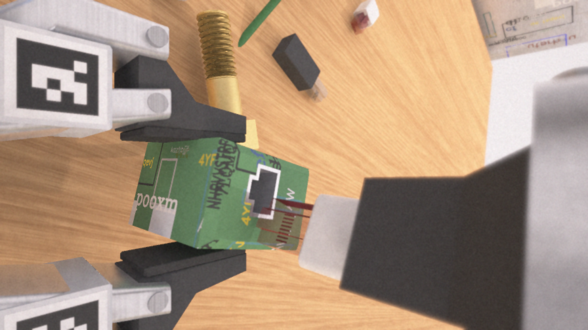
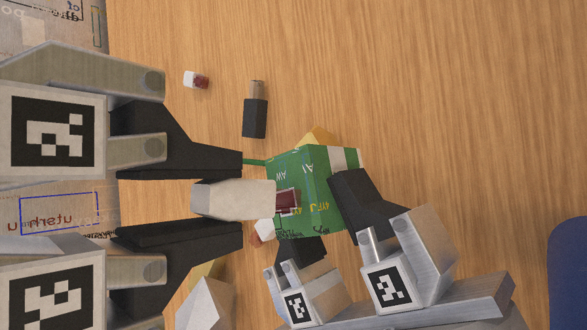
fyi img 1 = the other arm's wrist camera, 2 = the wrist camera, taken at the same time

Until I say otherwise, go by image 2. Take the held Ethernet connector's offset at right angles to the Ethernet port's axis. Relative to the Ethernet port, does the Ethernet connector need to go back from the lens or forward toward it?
Back from the lens, 8 mm.
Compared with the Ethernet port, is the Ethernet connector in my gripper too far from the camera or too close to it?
It's too close to the camera.
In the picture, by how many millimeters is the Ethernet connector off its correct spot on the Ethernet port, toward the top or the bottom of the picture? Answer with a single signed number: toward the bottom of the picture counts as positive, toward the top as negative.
-1 mm
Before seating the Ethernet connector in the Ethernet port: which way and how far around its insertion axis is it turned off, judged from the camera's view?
clockwise 13°
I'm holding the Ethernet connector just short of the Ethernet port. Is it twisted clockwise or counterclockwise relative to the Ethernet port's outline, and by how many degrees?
Clockwise, 13 degrees.
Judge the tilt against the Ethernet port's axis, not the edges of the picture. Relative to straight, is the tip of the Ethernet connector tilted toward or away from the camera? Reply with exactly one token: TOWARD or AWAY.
AWAY
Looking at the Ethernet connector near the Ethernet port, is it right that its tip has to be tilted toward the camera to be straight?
Yes
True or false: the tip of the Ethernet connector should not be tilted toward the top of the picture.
False
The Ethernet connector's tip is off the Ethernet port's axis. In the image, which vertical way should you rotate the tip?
Up
